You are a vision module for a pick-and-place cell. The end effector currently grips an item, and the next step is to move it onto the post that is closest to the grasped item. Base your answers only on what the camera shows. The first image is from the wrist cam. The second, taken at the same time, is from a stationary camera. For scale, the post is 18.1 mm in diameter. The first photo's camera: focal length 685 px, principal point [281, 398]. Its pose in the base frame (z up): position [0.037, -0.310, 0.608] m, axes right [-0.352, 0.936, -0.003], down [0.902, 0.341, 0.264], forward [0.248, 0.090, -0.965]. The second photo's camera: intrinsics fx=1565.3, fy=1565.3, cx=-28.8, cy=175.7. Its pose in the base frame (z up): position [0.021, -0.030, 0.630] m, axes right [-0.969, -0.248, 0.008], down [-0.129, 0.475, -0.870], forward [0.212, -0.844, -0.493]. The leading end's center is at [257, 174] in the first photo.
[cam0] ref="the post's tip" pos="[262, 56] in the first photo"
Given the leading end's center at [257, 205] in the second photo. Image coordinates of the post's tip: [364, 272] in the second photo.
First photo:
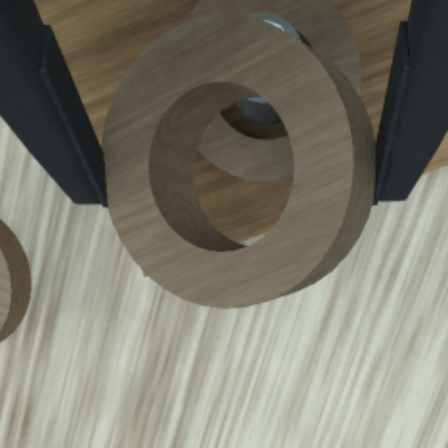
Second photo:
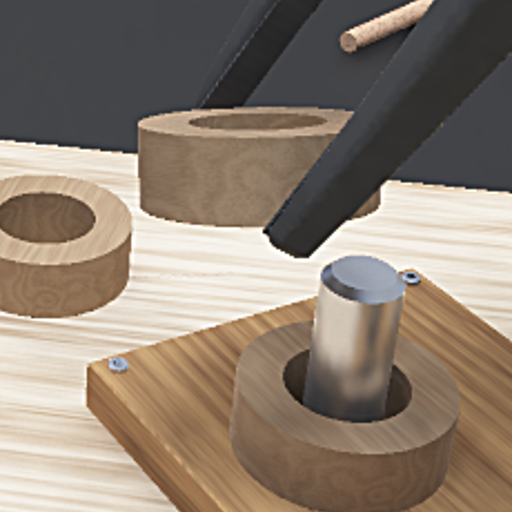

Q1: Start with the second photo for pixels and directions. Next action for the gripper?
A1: Swing the item's upper end 7° right and 19° to the near side, pivoting on its leading end. Move the item 23.7 mm right and 8.3 mm to the far side. Then push it straight on.
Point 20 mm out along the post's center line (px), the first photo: [259, 32]
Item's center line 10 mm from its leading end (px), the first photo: [236, 171]
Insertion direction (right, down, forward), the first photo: [0.00, -0.26, 0.96]
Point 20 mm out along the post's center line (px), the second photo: [376, 191]
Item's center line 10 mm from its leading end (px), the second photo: [257, 158]
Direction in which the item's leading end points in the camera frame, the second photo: [0.04, 0.99, 0.16]
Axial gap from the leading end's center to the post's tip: 17.7 mm
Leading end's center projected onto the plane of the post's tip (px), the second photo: [249, 276]
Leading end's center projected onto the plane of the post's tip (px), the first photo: [260, 178]

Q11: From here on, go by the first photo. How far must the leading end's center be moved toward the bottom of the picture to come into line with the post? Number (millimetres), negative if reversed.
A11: -25.1

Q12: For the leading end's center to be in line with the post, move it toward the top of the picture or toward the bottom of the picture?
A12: Up
